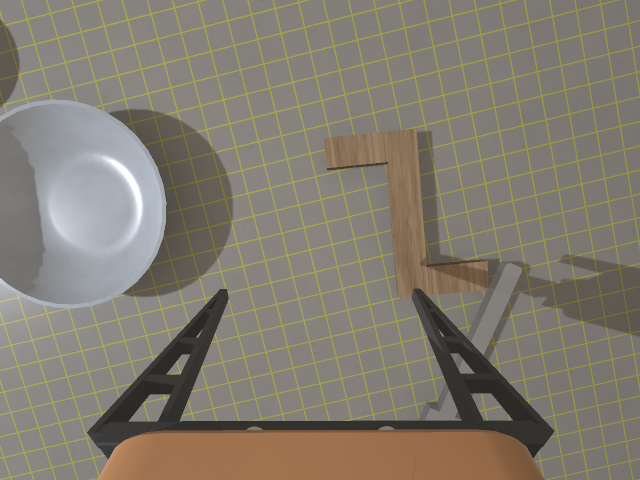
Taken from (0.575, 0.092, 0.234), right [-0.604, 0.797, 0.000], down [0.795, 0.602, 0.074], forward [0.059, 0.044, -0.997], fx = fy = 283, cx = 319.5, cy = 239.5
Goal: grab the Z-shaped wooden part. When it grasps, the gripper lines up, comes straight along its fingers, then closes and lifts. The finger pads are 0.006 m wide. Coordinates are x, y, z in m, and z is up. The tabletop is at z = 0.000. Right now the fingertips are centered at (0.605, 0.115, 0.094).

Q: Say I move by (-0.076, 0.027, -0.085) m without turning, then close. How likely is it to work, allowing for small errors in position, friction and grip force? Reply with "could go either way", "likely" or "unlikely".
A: could go either way
